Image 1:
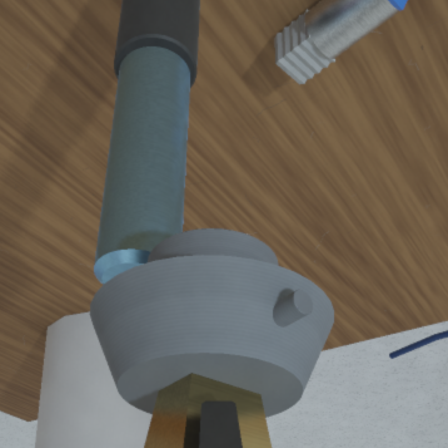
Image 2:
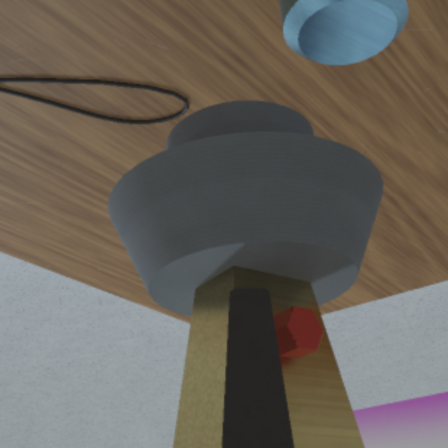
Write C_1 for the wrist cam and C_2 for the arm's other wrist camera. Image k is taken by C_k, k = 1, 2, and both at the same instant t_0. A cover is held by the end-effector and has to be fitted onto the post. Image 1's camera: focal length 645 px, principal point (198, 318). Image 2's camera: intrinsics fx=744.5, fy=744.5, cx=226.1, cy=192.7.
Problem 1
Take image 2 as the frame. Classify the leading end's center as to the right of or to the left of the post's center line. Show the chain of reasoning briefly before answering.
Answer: Leading end at (240, 142), post at (347, 34)
Gap along the axis ≈ 7.0 mm
Pushed straight on, it lands at (237, 107)
Its miss has a component of 118.6 px to the left
Scale that way ≈ 6.25 px/mm
Offset = 118.6 / 6.25 = 19.0 mm
So: Left

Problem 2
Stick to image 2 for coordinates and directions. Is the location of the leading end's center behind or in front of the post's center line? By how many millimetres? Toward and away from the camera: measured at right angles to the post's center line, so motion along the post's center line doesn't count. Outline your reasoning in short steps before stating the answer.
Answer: Image 2: leading end at (240, 142), post at (347, 34)
Image 1: leading end at (212, 266), post at (136, 281)
Let g be the gap along the axis, d the offset away from image 2's camera, and s the offset to the right in image 2
s ≈ -19.0 mm
In image 2 it looks 13.6 mm out along the axis: 0.78 g + 0.63 d + 0.07 s = 13.6
In image 1 it looks -4.2 mm out along the axis: 0.85 g - 0.5 d + 0.15 s = -4.2
Solving: g = 7.1 mm, d = 14.8 mm
So: 14.8 mm behind

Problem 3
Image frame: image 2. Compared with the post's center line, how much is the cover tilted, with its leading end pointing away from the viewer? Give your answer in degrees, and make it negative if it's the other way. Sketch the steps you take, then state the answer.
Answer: Leading end at (240, 142)
20 mm back along its center line: (250, 252)
If it were straight, that would be at (250, 252)
The difference has a component of 0.0 px away from the viewer
At about 2.68 px/mm, that's 0.0 / 2.68 = 0.0 mm
Its tail end leans asin(0.0 / 20) = 0° that way
So: 0
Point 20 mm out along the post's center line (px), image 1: (128, 365)
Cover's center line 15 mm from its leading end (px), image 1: (211, 337)
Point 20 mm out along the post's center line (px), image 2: (368, 146)
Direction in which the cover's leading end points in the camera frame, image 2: [-0.07, -0.88, 0.48]
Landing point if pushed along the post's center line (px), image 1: (213, 235)

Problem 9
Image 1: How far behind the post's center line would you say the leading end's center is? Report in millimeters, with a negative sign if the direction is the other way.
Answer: -18.8

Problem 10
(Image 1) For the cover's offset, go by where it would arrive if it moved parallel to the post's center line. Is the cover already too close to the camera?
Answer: Yes
